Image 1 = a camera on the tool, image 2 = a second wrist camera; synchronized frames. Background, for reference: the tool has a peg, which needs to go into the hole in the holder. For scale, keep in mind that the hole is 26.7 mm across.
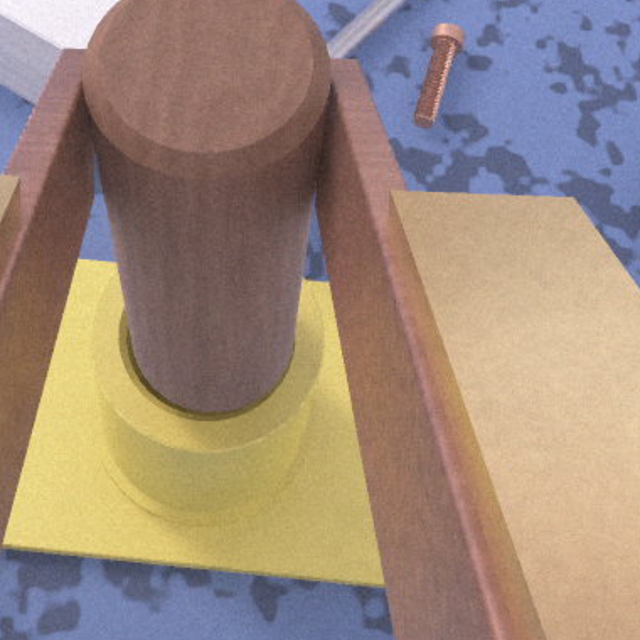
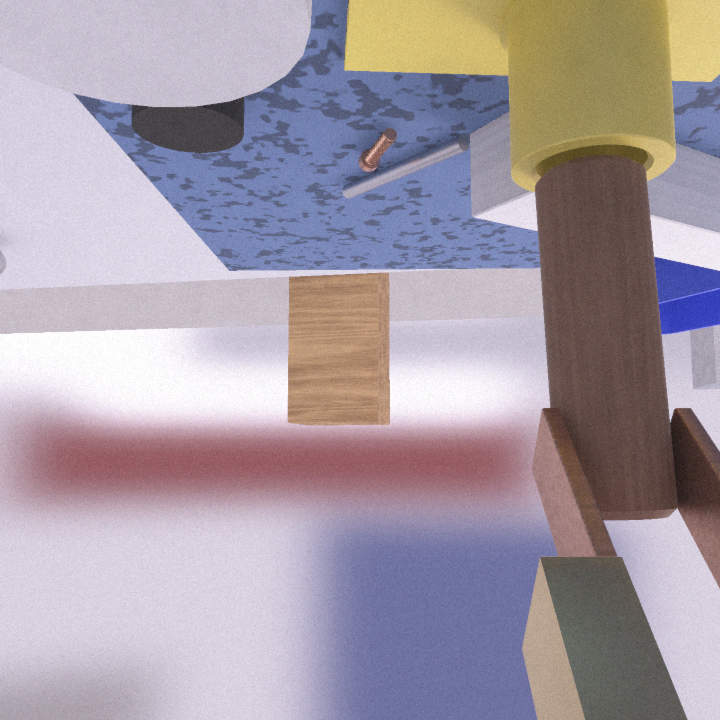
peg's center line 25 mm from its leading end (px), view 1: [211, 276]

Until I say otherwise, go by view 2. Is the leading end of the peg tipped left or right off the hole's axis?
left
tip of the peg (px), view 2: [588, 174]

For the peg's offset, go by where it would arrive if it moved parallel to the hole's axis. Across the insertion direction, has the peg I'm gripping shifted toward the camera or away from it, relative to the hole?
It has shifted toward the camera.

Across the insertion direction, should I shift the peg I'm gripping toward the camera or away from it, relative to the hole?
I should shift it away from the camera.
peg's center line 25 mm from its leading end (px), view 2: [596, 271]
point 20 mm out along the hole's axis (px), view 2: [594, 246]
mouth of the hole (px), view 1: [207, 333]
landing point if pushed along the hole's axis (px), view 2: [588, 167]
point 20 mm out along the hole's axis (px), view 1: [209, 284]
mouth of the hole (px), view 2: [590, 169]

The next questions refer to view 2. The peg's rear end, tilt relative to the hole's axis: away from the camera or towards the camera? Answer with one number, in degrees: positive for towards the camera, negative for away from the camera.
1
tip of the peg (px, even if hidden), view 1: [212, 335]
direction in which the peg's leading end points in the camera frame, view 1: [0.02, 0.53, 0.85]
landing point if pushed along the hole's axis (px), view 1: [212, 339]

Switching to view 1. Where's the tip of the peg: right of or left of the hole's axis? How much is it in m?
0.001 m right

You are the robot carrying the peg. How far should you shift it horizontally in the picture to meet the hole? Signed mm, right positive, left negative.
-1 mm
